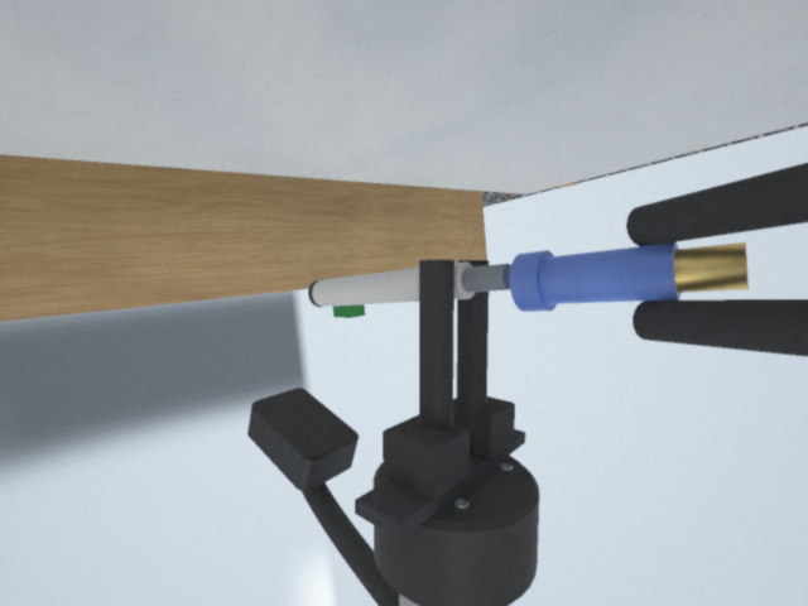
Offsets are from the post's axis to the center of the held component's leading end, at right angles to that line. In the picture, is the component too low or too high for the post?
It's too low in the picture.
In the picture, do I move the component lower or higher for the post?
Move it higher in the picture.
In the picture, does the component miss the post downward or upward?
It misses downward in the picture.
